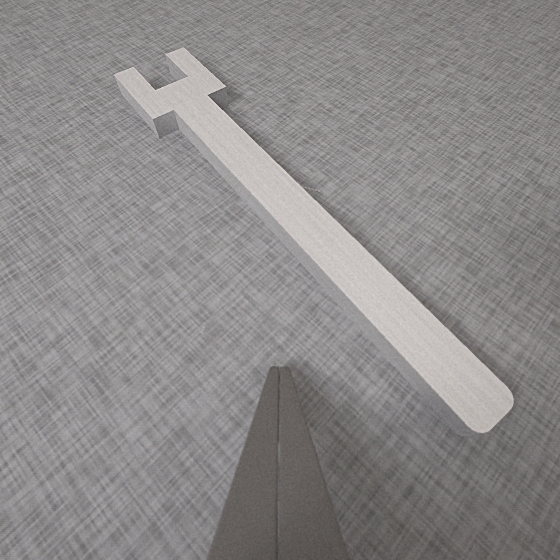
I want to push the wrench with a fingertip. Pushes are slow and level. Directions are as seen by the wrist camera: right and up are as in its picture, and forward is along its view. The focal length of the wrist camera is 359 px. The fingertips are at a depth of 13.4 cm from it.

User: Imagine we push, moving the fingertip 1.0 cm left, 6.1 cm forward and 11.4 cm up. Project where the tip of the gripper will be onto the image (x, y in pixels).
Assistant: (260, 133)

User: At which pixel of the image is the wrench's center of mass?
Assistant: (261, 183)

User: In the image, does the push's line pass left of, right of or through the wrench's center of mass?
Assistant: Through it

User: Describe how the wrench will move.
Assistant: It slides along with almost no turn.

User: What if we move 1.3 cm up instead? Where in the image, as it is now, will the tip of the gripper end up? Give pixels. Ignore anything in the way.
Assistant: (279, 335)
